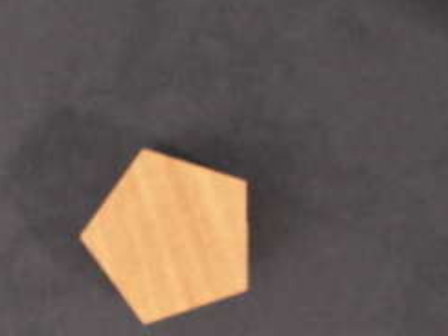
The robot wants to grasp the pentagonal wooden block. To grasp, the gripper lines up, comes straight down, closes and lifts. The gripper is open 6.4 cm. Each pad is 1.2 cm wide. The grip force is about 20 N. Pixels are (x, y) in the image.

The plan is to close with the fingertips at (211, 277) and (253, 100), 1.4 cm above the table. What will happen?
A finger hits the pentagonal wooden block on the way in.
